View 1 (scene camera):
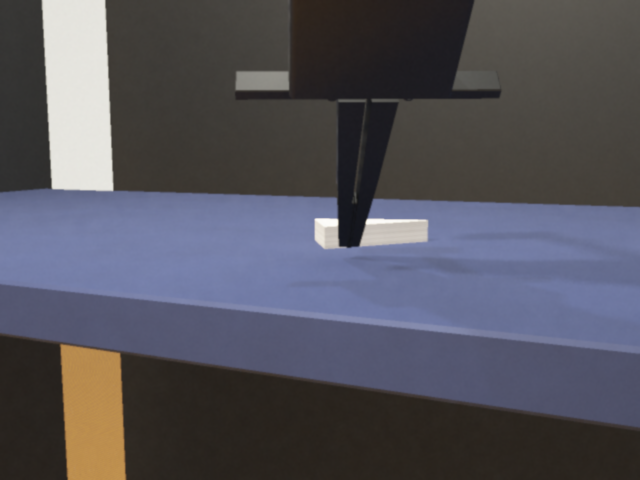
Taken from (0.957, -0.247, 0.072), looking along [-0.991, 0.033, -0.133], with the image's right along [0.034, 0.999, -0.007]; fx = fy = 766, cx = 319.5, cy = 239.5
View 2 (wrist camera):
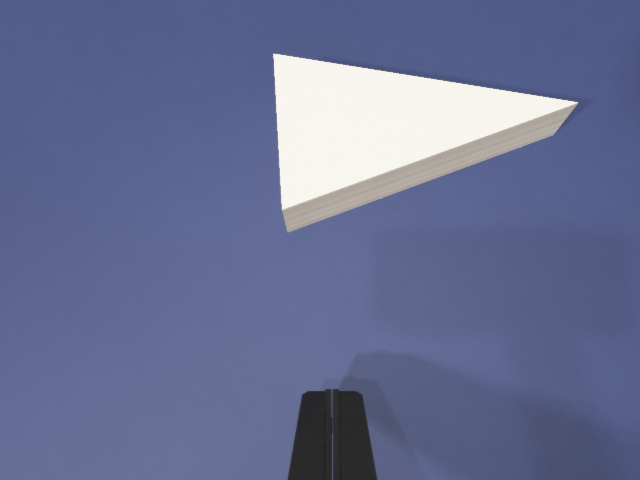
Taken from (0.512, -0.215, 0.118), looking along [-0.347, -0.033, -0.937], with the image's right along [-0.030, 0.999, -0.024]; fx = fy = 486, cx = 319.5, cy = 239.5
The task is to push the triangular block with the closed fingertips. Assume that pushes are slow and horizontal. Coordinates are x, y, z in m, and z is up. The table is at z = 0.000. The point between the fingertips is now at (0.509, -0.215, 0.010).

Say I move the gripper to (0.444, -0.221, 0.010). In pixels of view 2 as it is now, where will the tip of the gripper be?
(314, 135)

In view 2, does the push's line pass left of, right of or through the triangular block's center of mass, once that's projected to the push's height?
Left of it

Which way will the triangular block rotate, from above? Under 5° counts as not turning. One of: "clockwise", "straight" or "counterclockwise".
clockwise

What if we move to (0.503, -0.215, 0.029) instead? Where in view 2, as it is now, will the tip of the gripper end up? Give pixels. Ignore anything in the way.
(332, 365)

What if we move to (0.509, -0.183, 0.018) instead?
(498, 406)

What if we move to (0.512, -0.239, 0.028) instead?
(195, 415)
